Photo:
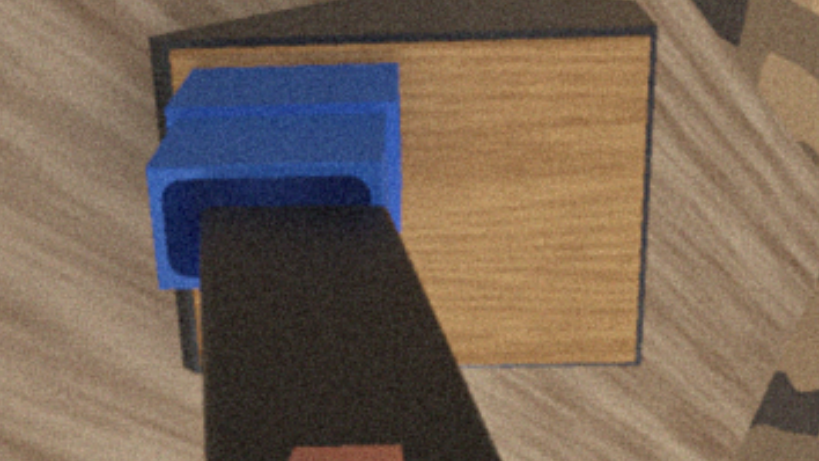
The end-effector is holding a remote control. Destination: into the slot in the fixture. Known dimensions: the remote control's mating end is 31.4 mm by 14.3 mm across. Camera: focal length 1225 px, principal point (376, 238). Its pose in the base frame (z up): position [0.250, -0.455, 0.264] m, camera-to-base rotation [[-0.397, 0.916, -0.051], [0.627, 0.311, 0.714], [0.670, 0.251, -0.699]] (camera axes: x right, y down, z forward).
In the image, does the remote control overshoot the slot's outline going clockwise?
Yes.
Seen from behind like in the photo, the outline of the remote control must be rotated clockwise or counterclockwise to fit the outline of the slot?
counterclockwise
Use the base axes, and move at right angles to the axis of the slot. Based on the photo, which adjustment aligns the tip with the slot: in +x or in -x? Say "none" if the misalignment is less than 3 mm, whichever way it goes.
none
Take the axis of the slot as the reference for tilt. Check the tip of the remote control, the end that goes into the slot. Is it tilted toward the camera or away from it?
Away from it
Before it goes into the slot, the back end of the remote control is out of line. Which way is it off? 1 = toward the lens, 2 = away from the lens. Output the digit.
1
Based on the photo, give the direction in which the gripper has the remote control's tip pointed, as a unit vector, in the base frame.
[-0.32, 0.45, -0.83]
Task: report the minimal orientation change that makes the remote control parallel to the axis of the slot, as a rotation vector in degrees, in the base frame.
[8, 6, 0]
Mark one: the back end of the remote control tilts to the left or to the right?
right
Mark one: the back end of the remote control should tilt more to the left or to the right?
left
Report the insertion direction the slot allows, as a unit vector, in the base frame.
[-0.40, 0.57, -0.72]
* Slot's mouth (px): (267, 227)
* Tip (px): (295, 246)
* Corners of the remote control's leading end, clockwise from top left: (198, 206), (391, 204), (387, 284), (199, 288)
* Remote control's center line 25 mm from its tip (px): (309, 309)
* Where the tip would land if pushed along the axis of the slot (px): (296, 239)
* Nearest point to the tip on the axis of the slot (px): (266, 233)
